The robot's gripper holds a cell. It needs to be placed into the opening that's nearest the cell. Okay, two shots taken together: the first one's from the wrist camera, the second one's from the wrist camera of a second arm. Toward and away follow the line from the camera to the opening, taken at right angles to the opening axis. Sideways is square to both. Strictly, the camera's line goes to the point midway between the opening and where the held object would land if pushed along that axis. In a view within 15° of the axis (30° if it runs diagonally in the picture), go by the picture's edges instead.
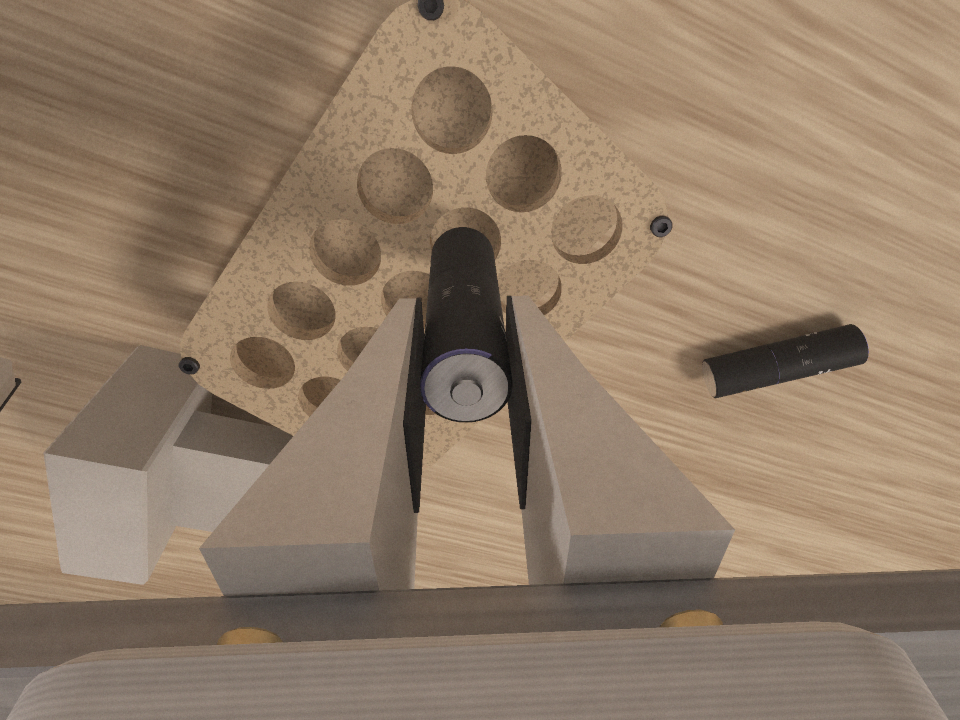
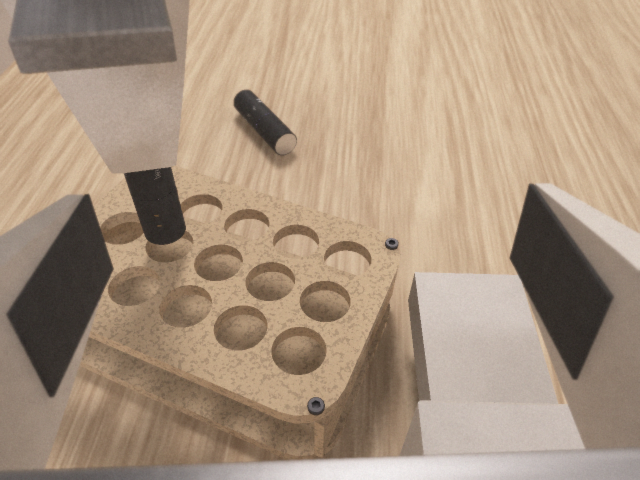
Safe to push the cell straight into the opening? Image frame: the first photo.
Yes. It's lined up and straight, so guide it straight in.
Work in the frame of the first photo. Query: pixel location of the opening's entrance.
(465,242)
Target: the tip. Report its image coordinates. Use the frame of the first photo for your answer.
(462,256)
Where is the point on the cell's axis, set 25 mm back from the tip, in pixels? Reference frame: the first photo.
(464,309)
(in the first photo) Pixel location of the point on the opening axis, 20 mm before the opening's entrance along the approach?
(467,278)
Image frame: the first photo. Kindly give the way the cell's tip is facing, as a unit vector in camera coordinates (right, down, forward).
[-0.04, -0.56, 0.83]
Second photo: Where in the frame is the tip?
(165,230)
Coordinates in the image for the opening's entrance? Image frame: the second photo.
(169,244)
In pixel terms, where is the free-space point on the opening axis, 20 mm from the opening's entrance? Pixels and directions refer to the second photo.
(157,204)
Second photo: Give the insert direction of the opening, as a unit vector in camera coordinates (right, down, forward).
[-0.02, 0.67, 0.74]
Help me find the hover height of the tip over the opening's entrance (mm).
8.0
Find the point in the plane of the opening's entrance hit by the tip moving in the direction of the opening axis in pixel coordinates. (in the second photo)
(170,246)
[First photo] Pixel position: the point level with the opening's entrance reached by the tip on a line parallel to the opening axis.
(462,242)
